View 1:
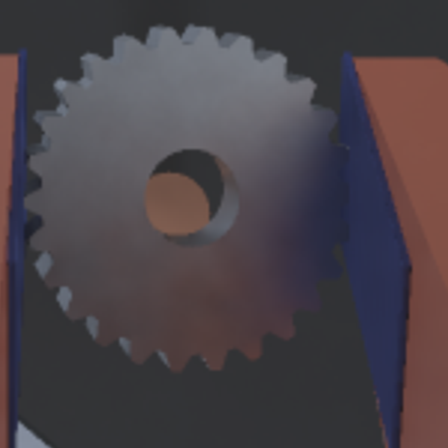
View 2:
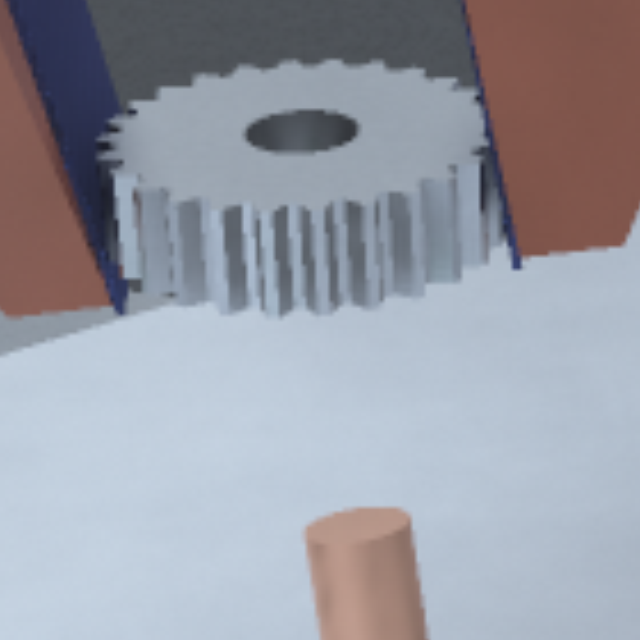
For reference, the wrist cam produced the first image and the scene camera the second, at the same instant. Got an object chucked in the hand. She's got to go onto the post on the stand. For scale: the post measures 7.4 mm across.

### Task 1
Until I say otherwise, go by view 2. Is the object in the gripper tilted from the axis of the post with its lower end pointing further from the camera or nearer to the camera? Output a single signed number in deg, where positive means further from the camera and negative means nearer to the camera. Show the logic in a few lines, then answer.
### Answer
If it were straight, the object would be seen about 77° from end-on
It's seen about 66° from end-on
Its upper end leans 77 - 66 = 11° nearer to the camera, so its lower end points further from the camera
Final answer: 11
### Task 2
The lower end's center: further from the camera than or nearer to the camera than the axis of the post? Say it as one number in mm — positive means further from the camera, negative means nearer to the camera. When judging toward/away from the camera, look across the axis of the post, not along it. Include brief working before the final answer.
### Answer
Lower end at (309, 232), post at (357, 525)
Gap along the axis ≈ 20.8 mm
Pushed straight on, it lands at (353, 521)
Its miss has a component of 3.9 px further from the camera
Scale that way ≈ 4.58 px/mm
Offset = 3.9 / 4.58 = 0.9 mm
Final answer: 0.9
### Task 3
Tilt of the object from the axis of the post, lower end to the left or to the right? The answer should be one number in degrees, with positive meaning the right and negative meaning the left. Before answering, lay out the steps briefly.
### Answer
Lower end at (309, 232)
10 mm back along its center line: (299, 94)
If it were straight, that would be at (287, 87)
The difference has a component of 11.2 px to the right
At about 15.18 px/mm, that's 11.2 / 15.18 = 0.7 mm
Its upper end leans asin(0.7 / 10) = 4° that way, so its lower end points to the left
Final answer: -4
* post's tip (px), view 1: (170, 213)
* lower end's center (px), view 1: (178, 187)
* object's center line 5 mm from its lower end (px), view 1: (187, 194)
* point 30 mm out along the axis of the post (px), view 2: (292, 101)
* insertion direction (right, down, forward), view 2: [0.11, 0.96, 0.26]
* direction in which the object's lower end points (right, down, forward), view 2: [0.00, 0.91, 0.42]
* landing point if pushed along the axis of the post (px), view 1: (166, 204)
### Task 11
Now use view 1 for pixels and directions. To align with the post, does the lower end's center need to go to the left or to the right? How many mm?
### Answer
0.3 mm right
